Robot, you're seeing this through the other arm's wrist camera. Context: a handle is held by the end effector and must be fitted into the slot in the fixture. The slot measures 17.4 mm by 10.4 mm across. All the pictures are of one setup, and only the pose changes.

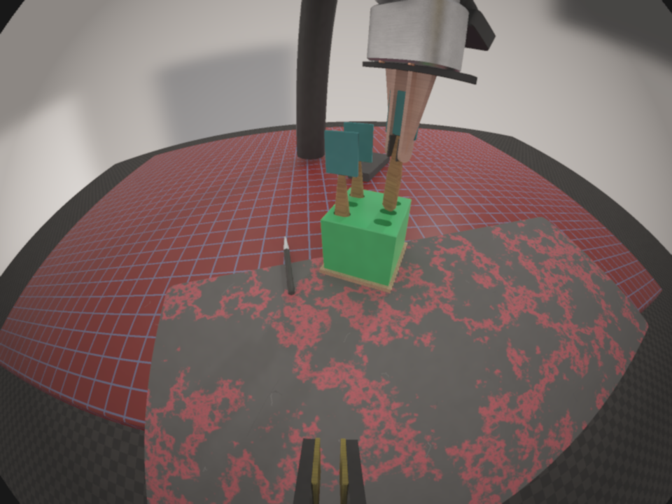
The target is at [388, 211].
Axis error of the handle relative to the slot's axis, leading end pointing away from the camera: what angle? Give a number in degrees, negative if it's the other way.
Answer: 1

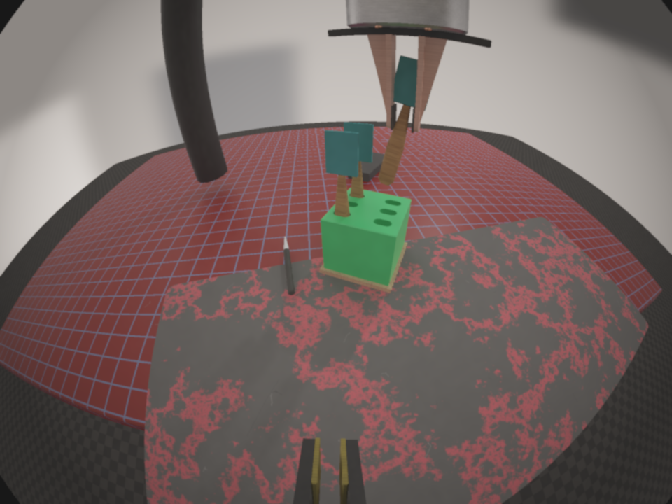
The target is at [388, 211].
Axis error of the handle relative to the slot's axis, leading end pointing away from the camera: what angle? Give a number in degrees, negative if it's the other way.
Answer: 3

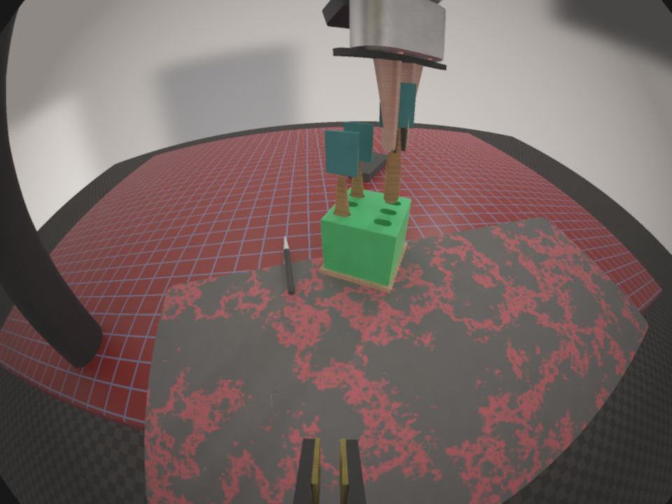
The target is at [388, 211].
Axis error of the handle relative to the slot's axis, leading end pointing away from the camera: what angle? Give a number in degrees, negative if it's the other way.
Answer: 3

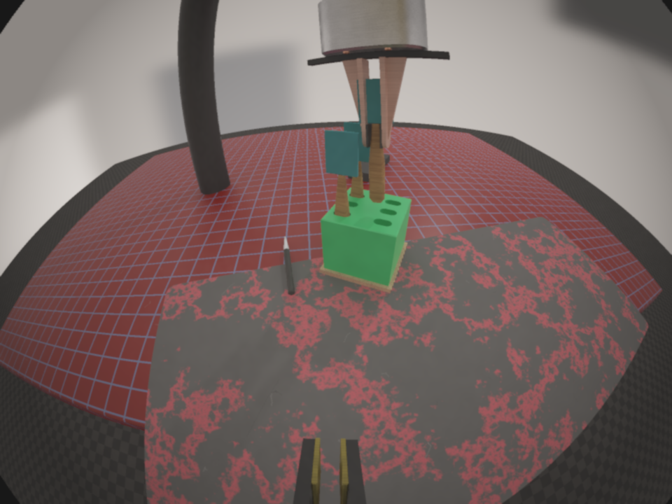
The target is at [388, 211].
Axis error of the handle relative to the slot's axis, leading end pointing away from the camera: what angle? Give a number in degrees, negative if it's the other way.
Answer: -3

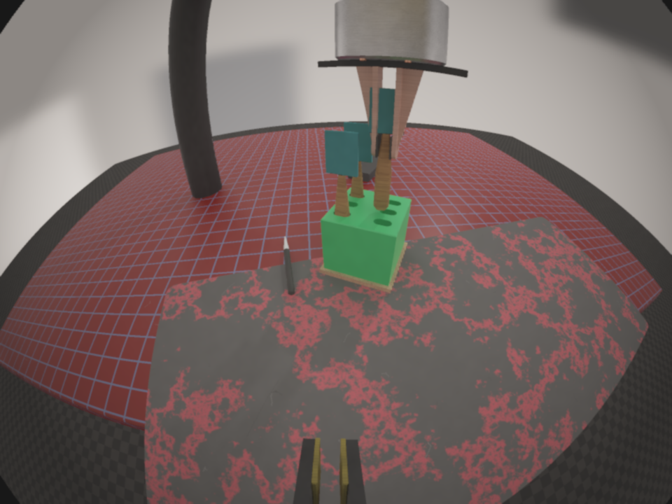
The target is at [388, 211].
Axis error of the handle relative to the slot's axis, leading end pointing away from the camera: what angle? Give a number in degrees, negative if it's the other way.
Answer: 0

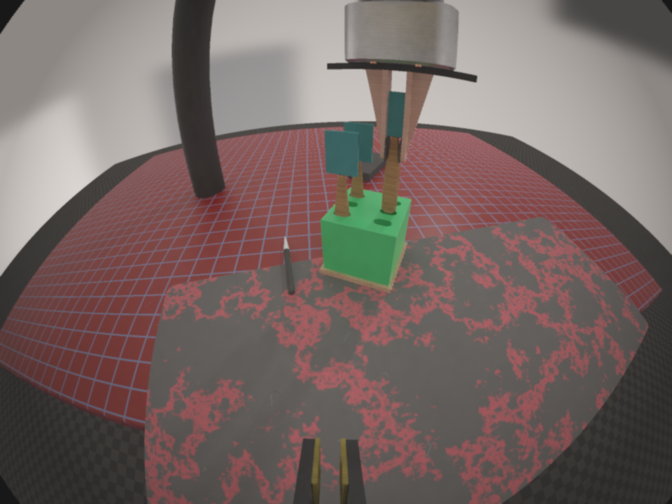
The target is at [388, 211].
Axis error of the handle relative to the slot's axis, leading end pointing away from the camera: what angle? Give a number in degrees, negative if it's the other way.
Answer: 0

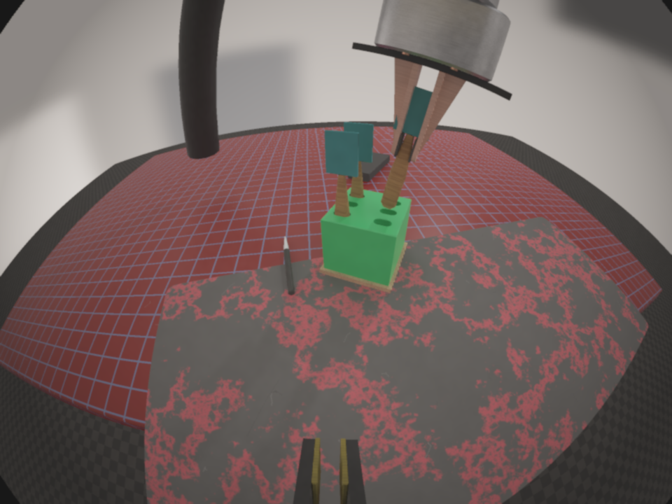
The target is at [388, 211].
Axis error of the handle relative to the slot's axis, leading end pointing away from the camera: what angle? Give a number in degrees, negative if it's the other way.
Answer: 6

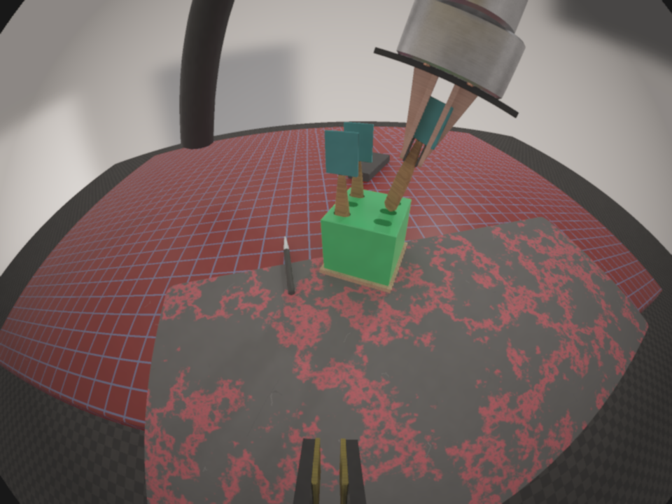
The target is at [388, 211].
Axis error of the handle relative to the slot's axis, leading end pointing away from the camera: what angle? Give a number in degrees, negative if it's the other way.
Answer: 4
